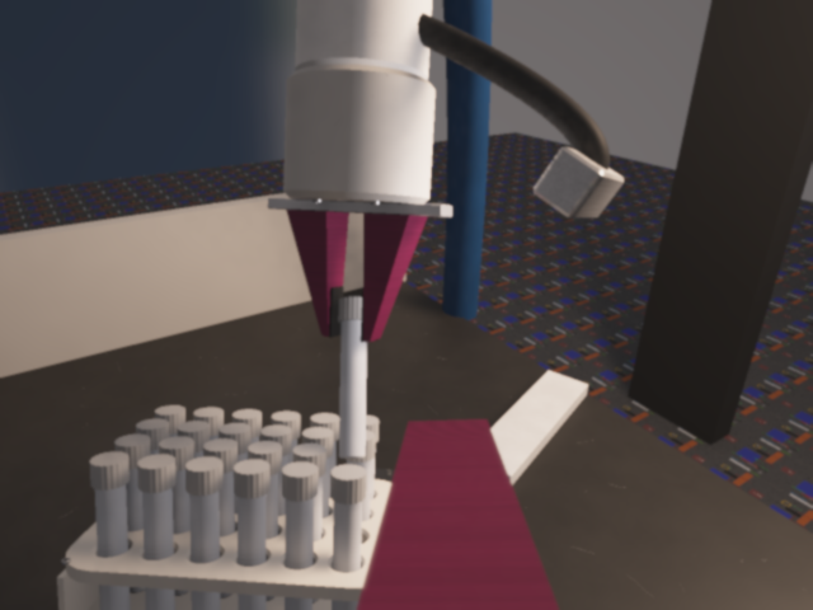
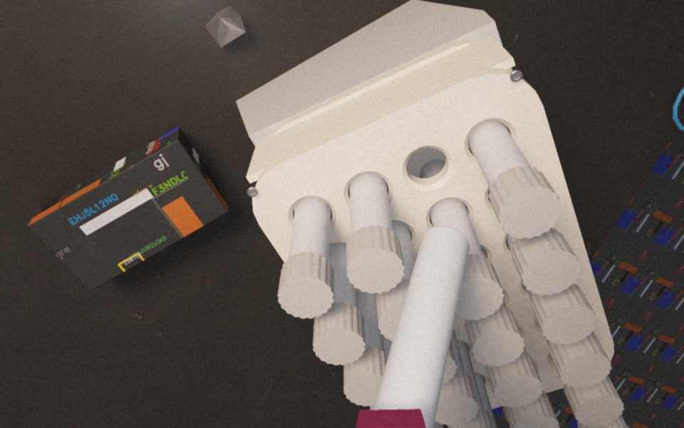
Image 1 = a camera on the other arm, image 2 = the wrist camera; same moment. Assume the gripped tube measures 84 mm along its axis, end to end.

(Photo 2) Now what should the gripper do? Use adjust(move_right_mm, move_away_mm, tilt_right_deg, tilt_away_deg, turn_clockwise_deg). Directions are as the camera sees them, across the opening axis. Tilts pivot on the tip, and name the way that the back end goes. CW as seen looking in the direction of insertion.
adjust(0.9, -1.5, 21, -6, 0)
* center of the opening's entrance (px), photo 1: (352, 535)
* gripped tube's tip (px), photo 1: (352, 457)
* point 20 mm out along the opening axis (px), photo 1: (353, 500)
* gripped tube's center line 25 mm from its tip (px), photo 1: (352, 408)
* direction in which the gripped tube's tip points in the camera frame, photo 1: [0.00, 0.97, -0.22]
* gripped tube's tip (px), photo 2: (446, 241)
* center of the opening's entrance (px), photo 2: (427, 168)
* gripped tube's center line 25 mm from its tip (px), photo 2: (429, 307)
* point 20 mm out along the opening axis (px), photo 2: (436, 196)
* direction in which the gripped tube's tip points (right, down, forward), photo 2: [0.30, -0.67, 0.68]
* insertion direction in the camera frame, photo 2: [0.00, -0.53, 0.85]
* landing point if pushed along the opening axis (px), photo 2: (426, 172)
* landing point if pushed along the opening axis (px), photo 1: (350, 534)
